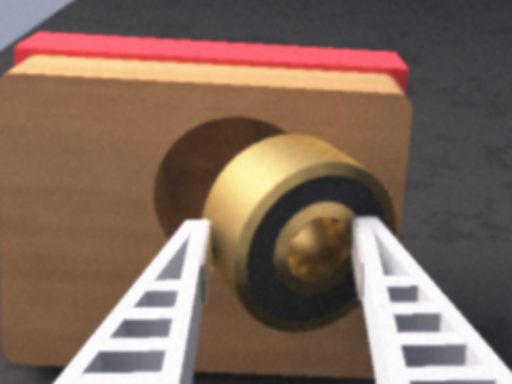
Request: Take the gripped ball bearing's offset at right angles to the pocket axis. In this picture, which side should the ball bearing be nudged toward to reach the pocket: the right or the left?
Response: It should be nudged toward the left.
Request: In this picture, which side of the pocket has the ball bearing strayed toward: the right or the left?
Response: It has strayed toward the right.
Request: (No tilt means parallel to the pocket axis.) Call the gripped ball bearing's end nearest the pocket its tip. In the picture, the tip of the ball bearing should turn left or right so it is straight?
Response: right
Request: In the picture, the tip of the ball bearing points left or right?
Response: left
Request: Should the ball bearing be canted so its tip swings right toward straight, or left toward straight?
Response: Right
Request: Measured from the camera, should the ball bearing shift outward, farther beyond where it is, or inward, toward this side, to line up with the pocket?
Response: Inward
